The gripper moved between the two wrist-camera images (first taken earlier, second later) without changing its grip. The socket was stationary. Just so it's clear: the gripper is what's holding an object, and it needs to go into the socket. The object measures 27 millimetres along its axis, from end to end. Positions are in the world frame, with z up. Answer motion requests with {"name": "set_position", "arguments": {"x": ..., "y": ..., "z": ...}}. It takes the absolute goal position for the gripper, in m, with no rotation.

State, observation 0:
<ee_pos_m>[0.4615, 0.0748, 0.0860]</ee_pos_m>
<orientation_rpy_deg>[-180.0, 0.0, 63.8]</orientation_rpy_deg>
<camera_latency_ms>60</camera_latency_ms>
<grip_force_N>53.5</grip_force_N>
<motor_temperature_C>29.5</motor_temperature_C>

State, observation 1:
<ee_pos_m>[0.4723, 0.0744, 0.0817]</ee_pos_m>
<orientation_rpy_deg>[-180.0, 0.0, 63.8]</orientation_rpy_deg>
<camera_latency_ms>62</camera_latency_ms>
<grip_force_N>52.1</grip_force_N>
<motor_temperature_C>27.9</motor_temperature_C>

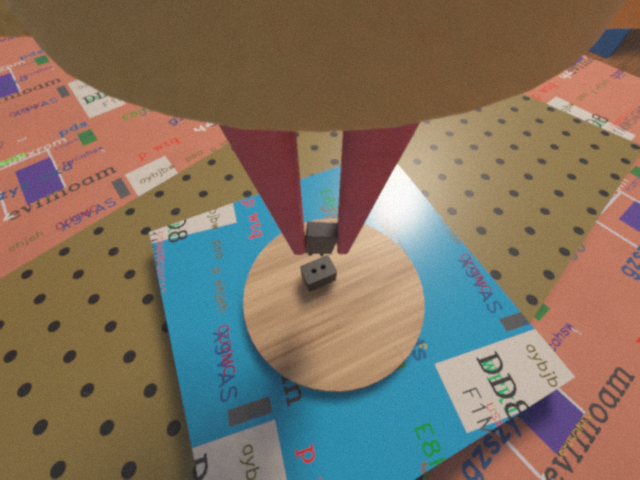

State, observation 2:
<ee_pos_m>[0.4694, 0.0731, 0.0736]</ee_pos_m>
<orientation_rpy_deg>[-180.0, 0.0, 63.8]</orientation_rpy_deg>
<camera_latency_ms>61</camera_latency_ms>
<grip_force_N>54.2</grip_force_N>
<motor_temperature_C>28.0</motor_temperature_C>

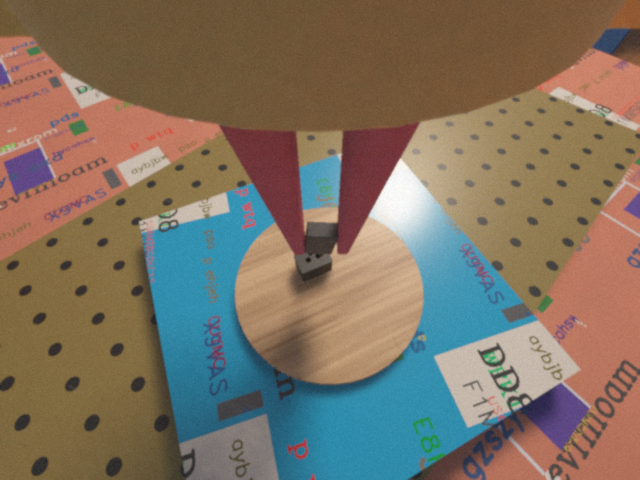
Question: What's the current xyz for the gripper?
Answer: [0.4694, 0.0731, 0.0736]
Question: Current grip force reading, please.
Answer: 54.2 N
